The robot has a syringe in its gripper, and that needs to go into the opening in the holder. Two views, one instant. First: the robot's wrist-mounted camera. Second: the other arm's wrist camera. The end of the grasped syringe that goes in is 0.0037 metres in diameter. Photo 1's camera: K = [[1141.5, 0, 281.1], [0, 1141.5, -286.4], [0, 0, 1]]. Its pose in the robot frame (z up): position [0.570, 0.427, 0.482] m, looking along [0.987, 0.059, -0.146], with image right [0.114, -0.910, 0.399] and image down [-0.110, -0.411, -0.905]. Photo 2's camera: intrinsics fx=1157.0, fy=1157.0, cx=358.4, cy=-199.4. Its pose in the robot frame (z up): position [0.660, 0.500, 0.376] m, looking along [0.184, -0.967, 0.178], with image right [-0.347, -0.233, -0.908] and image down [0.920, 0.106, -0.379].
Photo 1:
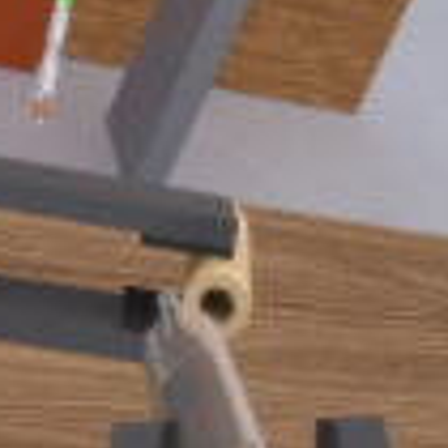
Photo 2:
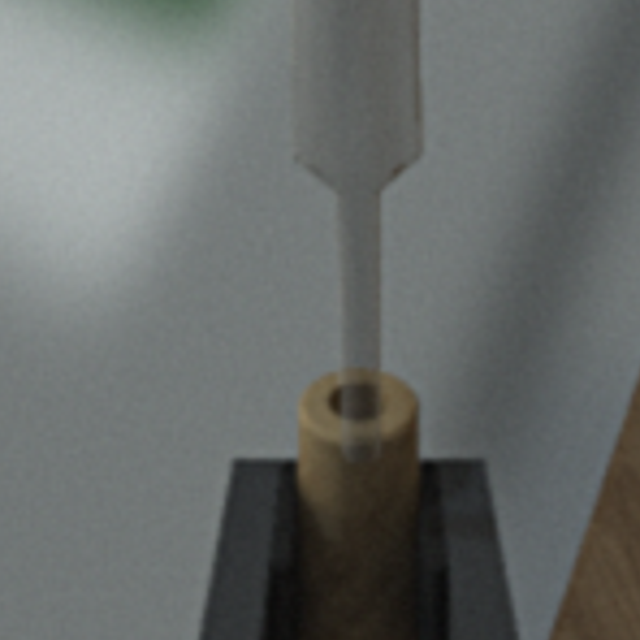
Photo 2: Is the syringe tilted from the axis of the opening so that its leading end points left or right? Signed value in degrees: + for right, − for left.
0.9
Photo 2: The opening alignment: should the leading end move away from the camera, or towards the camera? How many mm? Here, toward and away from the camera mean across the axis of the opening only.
Away, 7 mm
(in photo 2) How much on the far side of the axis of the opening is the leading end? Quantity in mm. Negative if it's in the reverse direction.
-7
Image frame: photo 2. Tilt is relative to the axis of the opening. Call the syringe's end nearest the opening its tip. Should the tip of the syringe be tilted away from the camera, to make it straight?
Yes
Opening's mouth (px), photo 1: [216, 307]
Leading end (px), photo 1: [167, 299]
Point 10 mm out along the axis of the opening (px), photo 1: [214, 327]
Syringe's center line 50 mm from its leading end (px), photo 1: [206, 435]
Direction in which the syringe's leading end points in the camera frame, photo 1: [-0.18, 0.21, 0.96]
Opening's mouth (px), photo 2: [358, 400]
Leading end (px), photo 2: [361, 453]
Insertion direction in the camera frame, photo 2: [0.00, 0.99, 0.11]
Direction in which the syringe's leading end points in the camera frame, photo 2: [0.01, 1.00, -0.03]
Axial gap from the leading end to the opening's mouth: 0 mm
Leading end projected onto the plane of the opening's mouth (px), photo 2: [361, 457]
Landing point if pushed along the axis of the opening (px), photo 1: [167, 298]
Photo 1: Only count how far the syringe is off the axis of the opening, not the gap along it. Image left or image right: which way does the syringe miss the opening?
Image left
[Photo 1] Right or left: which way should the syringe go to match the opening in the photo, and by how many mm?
Right, 7 mm
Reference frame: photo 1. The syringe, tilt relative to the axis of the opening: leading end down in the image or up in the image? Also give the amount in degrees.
Up, 0.7 degrees
